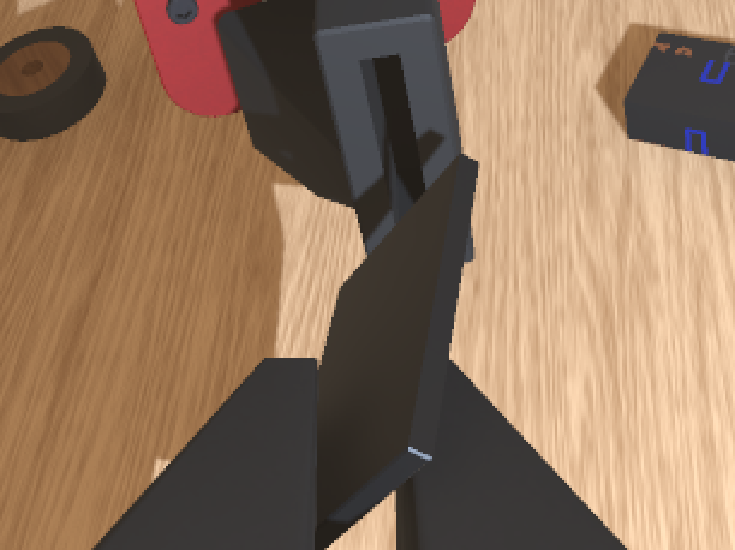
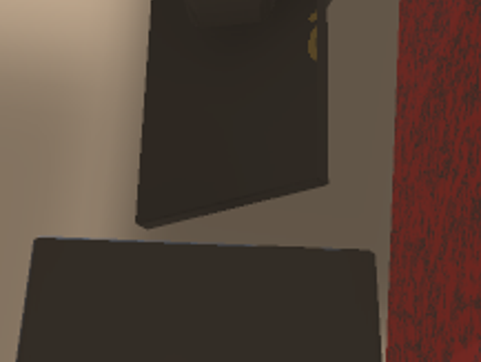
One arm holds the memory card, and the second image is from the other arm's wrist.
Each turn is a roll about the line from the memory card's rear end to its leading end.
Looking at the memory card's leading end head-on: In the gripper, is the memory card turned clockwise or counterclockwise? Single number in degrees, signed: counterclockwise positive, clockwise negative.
+27

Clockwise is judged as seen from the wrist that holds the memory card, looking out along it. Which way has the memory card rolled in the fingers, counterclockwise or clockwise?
clockwise
